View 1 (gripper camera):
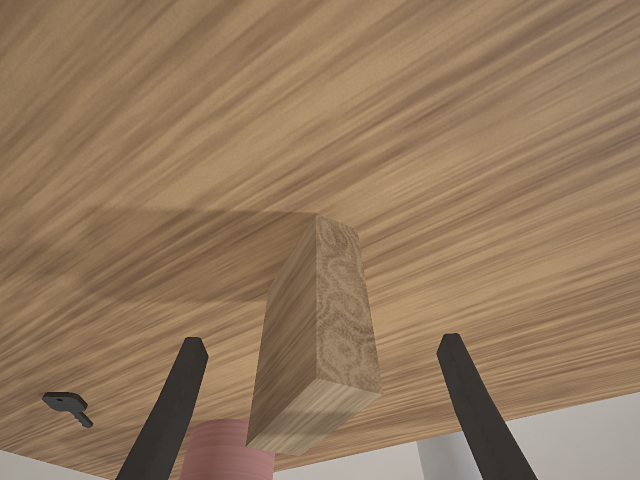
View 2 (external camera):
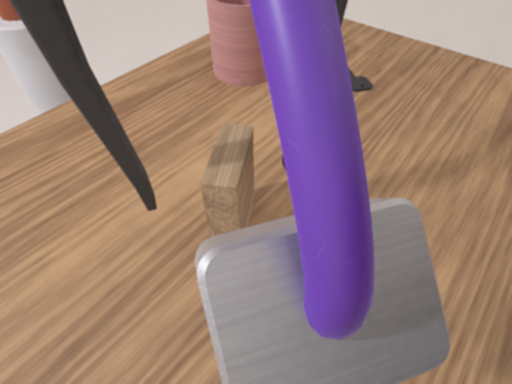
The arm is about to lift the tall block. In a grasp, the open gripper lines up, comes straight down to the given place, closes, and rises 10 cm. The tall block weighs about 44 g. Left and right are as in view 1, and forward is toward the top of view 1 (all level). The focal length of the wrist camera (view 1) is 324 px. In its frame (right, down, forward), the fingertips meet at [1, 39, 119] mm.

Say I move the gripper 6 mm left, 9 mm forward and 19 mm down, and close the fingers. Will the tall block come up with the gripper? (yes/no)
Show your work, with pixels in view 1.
Open fingertips: [198, 292] and [416, 289]
Their height above the table: 25 mm
Way in: clear.
The fingers overlap it by 46 mm from their tips.
Width at the pads: 26 mm
Once gripped, the pads press on it head-on.
Weight: about 44 g
Center of mass: [308, 325], 9 mm horizontally from the middle of where it's gripped
The pads can hold that.
Answer: yes
